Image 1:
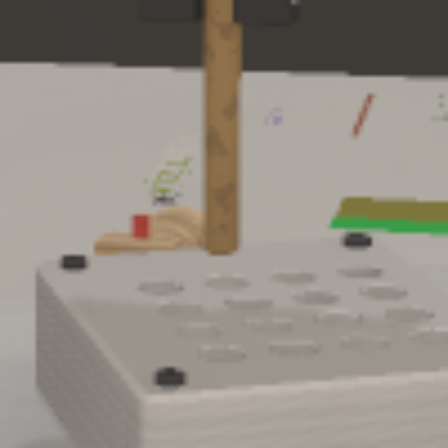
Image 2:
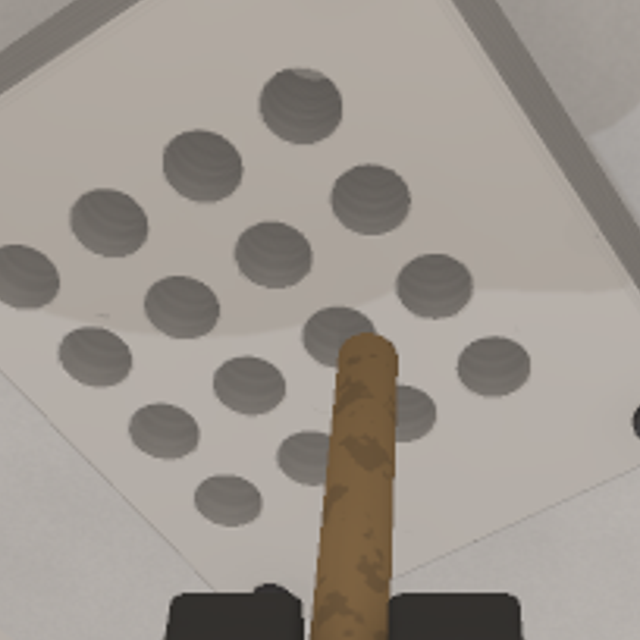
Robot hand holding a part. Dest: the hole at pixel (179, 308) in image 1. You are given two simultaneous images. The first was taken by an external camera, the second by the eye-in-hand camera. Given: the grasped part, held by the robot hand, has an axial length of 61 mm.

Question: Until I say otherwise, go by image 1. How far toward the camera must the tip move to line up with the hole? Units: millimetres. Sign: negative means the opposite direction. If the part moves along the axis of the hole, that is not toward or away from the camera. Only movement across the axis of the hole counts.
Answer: -0.3
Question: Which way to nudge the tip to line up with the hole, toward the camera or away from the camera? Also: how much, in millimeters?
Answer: Away, 0.3 mm
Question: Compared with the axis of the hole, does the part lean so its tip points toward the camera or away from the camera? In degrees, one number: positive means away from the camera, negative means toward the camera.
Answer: 1.9
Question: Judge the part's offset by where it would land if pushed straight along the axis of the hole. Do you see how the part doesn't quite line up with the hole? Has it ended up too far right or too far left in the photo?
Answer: It's ended up too far right.
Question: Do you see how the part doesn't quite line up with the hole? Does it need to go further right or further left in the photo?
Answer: It needs to go further left.
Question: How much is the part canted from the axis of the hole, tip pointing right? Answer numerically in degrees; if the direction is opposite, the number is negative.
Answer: 1.1
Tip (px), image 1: (220, 250)
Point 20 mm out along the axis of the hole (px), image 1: (182, 182)
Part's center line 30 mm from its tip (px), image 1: (222, 57)
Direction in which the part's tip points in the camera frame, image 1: [0.05, 0.91, 0.42]
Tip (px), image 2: (368, 356)
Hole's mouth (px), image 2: (434, 288)
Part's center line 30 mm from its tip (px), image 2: (353, 586)
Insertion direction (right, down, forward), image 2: [0.03, -0.55, 0.83]
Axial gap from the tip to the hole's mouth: 9.6 mm
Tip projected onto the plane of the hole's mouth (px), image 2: (372, 299)
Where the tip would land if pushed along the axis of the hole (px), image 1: (219, 309)
